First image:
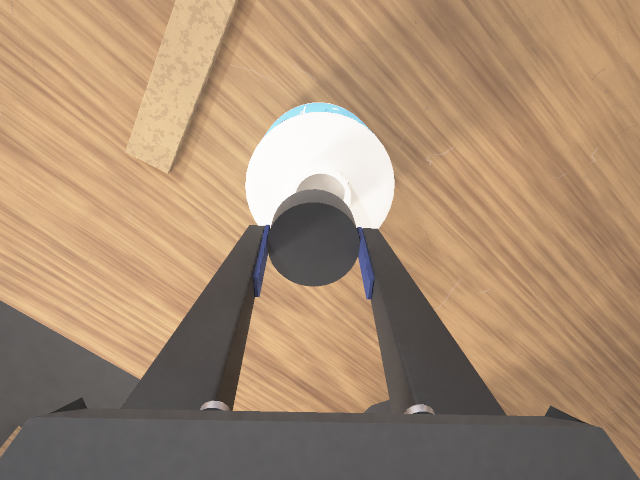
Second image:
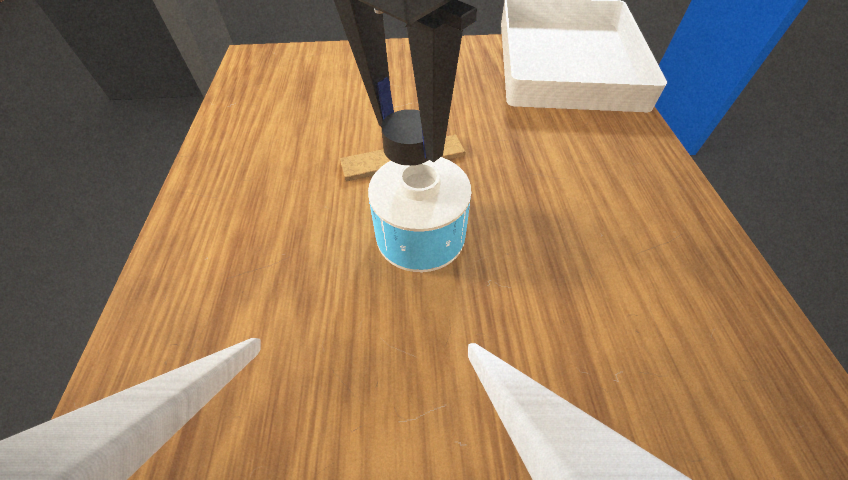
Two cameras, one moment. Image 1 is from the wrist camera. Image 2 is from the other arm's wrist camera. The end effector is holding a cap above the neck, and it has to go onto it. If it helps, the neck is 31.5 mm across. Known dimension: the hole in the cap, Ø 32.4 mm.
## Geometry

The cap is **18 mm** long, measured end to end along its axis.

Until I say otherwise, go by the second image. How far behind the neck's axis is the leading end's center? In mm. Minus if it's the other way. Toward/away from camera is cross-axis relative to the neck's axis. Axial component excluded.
-1
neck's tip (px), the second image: (419, 175)
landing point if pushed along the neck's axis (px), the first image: (313, 208)
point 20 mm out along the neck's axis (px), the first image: (321, 213)
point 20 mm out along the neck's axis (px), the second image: (419, 155)
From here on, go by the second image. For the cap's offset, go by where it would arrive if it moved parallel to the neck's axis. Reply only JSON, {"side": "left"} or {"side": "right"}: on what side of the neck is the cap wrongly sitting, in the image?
{"side": "left"}
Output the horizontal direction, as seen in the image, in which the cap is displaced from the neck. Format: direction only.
left
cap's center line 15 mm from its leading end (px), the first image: (313, 243)
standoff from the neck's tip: 27 mm
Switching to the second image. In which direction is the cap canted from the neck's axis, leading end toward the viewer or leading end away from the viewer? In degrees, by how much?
toward, 1 deg
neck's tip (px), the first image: (320, 198)
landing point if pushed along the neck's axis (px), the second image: (411, 176)
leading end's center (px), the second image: (410, 148)
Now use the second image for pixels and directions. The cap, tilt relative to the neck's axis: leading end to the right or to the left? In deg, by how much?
left, 1 deg
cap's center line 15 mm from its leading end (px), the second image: (409, 129)
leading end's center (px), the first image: (313, 229)
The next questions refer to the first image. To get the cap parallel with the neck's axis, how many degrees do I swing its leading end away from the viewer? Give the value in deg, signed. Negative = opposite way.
-1
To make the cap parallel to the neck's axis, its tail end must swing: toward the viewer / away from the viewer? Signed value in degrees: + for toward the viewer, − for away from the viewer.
-1
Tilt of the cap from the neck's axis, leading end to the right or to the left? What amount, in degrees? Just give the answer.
0 deg
